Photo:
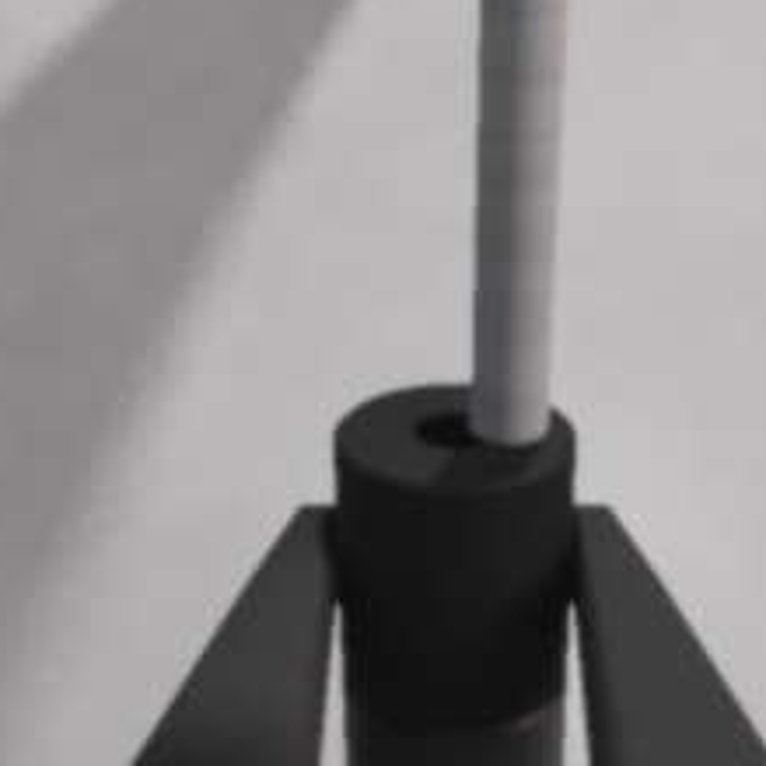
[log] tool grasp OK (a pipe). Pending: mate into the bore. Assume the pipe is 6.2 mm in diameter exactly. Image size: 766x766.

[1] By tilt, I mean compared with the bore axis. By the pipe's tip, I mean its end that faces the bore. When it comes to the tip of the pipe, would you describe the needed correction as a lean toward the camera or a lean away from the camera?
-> Toward

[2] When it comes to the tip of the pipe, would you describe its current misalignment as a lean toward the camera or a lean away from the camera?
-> Away

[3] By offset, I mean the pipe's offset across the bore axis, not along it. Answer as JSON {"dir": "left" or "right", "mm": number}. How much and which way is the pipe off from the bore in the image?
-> {"dir": "right", "mm": 4.4}

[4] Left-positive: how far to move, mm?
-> 4.4 mm

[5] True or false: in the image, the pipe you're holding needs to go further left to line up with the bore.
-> True
